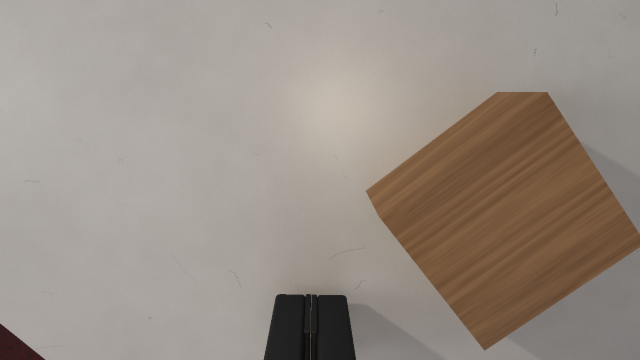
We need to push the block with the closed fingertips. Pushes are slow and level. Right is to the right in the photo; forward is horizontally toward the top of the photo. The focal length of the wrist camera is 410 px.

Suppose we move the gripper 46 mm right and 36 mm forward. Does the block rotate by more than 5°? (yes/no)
no

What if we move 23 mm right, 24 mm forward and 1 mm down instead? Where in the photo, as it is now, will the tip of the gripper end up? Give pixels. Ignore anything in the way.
[375, 260]
